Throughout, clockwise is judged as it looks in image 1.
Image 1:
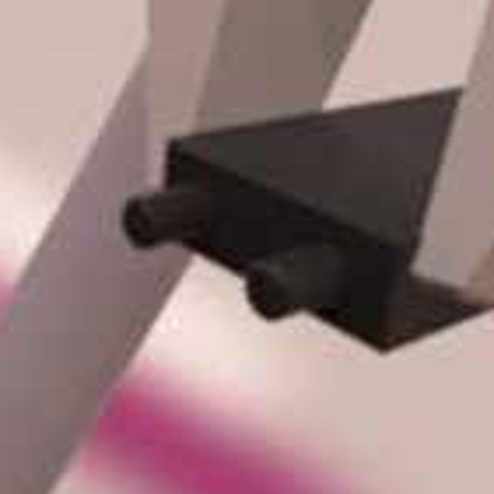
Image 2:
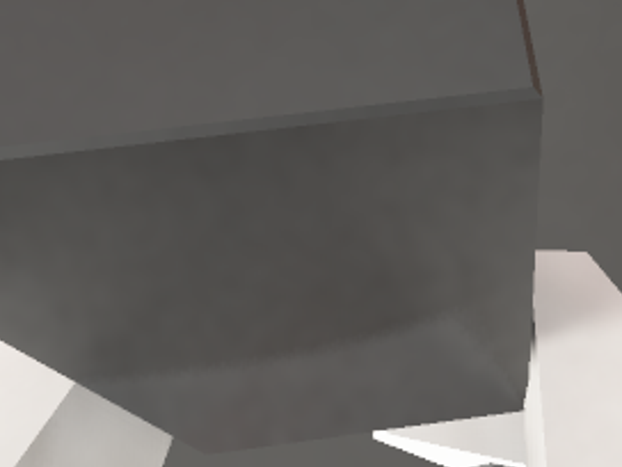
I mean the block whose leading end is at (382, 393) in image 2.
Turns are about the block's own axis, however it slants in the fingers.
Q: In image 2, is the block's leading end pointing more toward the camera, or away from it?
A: away
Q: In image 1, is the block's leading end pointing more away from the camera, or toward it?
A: toward
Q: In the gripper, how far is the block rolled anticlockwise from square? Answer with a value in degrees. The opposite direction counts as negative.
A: -7
